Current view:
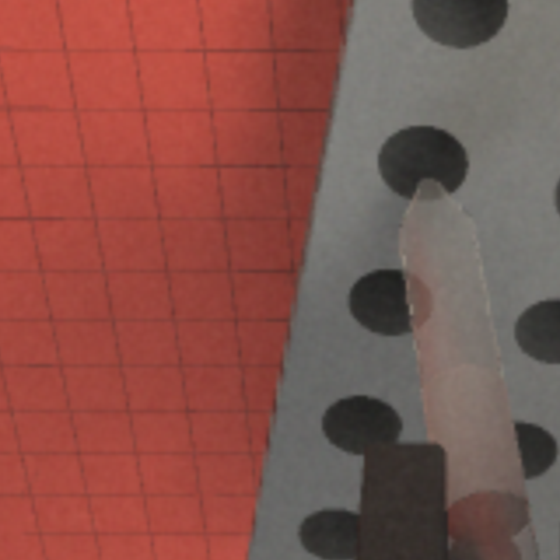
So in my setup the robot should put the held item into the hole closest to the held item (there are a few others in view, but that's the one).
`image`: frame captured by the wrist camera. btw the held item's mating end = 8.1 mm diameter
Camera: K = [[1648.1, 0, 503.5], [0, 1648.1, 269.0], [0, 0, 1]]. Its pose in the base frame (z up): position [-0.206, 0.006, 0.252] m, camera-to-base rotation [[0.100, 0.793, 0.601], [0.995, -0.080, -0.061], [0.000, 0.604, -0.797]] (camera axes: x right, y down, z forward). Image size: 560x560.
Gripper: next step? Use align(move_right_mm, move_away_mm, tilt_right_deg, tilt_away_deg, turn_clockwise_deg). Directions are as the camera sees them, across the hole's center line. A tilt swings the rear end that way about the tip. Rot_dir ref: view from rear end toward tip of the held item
align(-0.7, -1.8, -9, -7, 0)

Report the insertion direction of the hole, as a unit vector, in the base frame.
[0.00, 0.00, -1.00]

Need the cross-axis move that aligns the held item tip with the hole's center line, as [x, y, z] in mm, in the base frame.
[-1.9, -0.4, 0.0]

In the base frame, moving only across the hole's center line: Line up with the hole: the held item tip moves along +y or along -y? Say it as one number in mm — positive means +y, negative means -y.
-0.4

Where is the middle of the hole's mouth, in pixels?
(423, 164)

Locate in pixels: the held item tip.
(428, 184)

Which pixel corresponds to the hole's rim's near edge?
(425, 125)

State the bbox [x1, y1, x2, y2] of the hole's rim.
[377, 125, 468, 201]

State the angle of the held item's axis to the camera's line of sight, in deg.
42 degrees

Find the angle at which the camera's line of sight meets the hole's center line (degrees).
34 degrees

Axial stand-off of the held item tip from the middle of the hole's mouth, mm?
1.4 mm

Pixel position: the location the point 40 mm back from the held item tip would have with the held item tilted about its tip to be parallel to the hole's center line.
(412, 435)

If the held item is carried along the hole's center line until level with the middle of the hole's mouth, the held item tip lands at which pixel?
(428, 177)
